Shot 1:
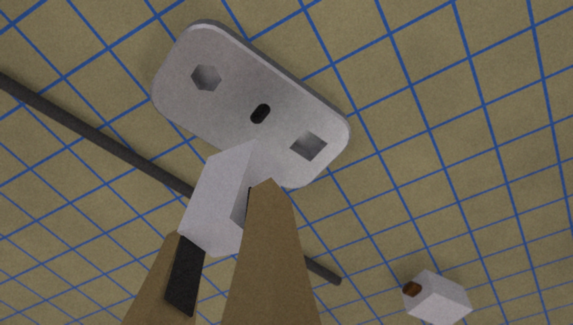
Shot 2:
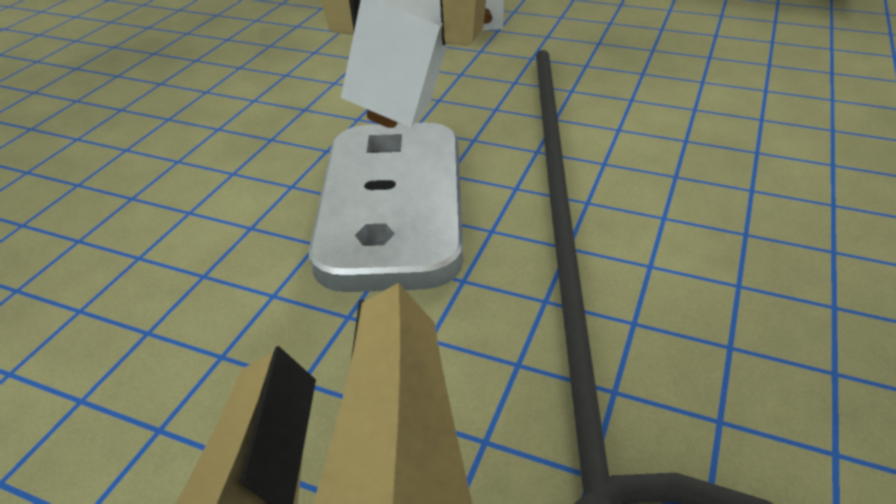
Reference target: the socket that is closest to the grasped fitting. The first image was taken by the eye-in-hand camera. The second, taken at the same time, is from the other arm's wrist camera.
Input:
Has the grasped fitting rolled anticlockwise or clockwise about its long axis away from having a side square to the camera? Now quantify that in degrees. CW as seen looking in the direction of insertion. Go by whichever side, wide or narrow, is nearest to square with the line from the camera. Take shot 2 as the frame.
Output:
14.9° clockwise
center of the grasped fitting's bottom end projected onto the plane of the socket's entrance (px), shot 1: (254, 117)
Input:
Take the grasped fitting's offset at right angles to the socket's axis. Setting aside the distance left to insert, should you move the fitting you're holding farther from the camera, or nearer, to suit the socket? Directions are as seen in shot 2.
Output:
Farther
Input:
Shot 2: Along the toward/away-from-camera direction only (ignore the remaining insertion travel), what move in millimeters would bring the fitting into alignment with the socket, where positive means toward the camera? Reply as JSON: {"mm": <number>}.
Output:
{"mm": -1}
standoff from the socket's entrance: 21 mm
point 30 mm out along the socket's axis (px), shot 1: (255, 159)
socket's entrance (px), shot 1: (260, 113)
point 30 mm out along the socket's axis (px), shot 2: (368, 91)
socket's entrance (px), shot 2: (380, 185)
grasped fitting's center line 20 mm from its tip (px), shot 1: (234, 198)
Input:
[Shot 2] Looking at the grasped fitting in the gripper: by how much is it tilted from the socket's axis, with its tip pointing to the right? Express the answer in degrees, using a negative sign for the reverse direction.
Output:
-17.9
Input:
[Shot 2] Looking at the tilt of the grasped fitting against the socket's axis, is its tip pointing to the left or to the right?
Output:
left
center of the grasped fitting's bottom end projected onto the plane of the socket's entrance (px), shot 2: (388, 185)
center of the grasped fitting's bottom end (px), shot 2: (381, 120)
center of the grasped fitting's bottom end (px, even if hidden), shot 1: (250, 149)
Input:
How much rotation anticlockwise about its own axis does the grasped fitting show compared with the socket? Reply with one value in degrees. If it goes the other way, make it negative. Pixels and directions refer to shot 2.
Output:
-18.7
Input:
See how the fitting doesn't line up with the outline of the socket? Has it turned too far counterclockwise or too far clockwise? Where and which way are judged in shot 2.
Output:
clockwise
